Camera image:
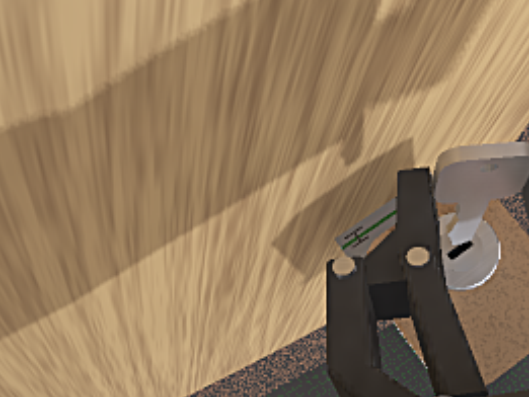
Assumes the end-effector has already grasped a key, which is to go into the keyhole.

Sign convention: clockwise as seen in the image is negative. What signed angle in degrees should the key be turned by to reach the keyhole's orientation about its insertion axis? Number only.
28
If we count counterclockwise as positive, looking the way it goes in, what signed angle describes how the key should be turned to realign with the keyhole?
28°
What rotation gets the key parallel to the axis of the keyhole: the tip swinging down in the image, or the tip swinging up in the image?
Up
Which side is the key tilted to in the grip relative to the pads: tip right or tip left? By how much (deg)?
Left, 7°
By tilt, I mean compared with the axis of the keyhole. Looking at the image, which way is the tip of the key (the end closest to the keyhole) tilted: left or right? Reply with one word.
left
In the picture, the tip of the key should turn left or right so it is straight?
right
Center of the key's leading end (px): (455, 240)
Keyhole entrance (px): (460, 249)
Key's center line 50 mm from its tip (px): (486, 161)
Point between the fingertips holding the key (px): (478, 181)
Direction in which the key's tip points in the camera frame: [-0.05, 0.49, 0.87]
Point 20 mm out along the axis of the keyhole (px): (463, 232)
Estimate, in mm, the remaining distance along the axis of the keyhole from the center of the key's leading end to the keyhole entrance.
Unclear from nearly end-on: about 1 to 20 mm. A side view would help.
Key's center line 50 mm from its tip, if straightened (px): (463, 182)
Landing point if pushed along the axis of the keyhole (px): (454, 248)
